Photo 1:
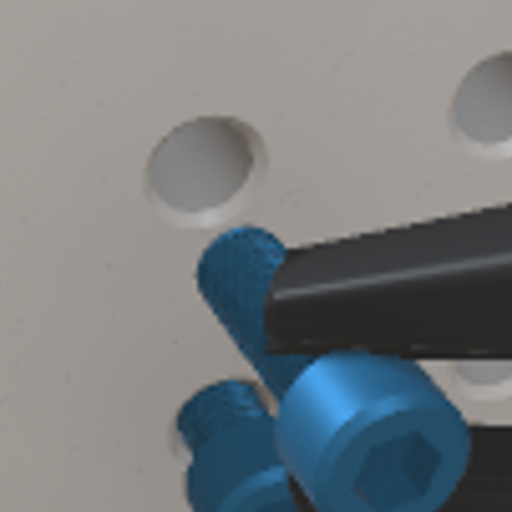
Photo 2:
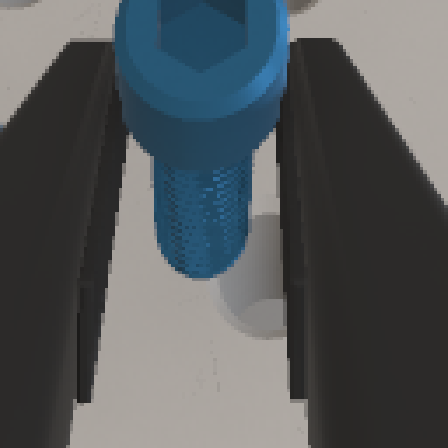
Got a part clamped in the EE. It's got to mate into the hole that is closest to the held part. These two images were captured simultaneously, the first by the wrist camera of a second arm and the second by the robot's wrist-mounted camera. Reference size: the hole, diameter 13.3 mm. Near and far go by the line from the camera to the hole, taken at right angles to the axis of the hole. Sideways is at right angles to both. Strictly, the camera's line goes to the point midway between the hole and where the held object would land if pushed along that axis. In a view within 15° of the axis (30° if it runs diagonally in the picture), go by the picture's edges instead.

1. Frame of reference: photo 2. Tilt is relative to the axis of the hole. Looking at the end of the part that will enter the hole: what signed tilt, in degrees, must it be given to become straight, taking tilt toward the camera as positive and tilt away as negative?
3°
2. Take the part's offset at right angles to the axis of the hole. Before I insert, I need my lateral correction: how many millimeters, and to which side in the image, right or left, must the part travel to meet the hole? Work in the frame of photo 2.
8 mm, right
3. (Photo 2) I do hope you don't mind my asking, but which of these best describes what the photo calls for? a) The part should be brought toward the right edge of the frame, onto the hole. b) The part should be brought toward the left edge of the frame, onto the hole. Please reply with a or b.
a
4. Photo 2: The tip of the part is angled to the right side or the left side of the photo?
It is angled to the left side.
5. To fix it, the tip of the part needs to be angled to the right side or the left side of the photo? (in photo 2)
It needs to be angled to the right side.
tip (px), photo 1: (239, 266)
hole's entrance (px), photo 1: (206, 172)
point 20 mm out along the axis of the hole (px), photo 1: (258, 258)
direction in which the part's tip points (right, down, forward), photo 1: [-0.45, -0.38, 0.81]
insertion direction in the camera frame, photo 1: [-0.40, -0.44, 0.80]
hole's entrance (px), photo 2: (269, 264)
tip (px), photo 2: (202, 226)
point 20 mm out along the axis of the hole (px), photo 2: (265, 178)
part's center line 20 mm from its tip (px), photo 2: (202, 145)
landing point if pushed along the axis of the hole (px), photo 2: (206, 266)
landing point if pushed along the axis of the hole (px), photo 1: (214, 225)
